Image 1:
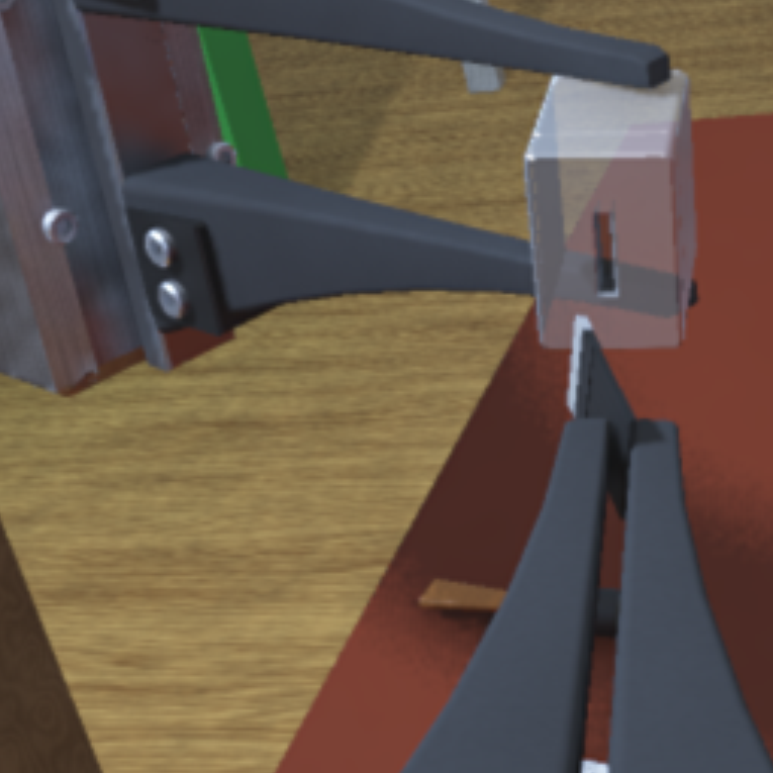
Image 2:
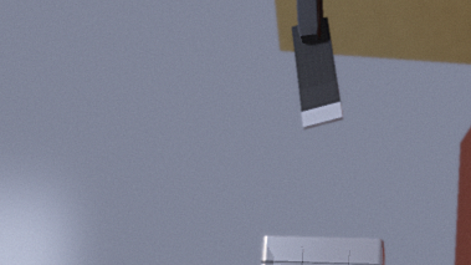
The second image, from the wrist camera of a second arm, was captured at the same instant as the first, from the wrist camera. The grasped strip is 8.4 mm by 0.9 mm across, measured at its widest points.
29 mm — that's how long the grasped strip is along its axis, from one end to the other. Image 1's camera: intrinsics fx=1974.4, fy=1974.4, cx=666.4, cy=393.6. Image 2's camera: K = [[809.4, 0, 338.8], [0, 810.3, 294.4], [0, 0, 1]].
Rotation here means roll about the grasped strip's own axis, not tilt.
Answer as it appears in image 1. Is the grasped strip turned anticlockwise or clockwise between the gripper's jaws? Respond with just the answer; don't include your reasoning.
clockwise
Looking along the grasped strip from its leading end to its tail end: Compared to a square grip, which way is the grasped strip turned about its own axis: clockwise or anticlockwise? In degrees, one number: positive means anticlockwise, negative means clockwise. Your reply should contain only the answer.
5.1
